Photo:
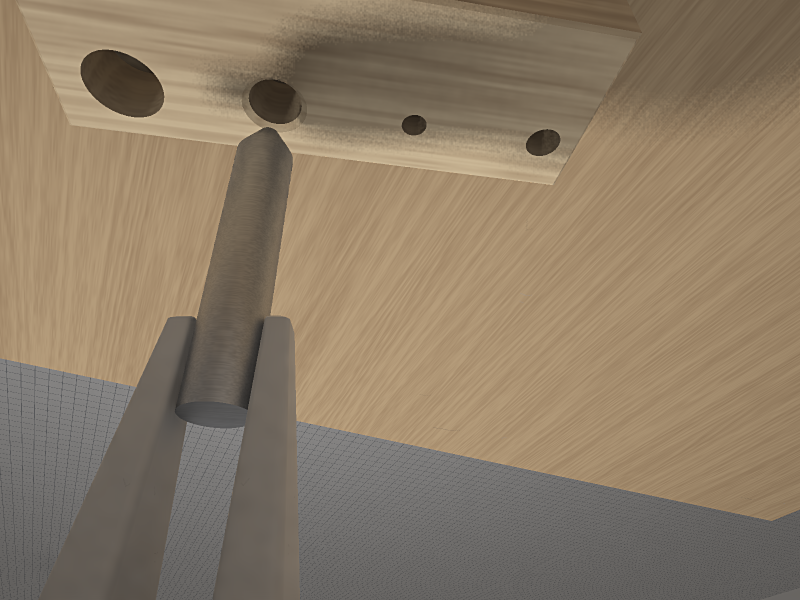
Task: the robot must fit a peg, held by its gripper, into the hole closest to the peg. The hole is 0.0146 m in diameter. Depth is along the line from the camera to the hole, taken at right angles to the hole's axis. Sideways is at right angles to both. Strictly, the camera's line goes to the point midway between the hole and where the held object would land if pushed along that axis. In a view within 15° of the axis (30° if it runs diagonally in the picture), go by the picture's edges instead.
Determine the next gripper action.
It's lined up and straight, so guide it straight in.
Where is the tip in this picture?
[269, 135]
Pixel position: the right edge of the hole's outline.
[300, 113]
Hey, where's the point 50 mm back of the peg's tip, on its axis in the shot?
[239, 291]
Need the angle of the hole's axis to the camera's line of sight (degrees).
38°
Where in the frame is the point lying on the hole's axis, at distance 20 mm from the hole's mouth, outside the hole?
[265, 155]
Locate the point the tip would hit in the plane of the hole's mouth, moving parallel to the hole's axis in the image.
[274, 106]
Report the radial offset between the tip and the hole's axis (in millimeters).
0.1 mm
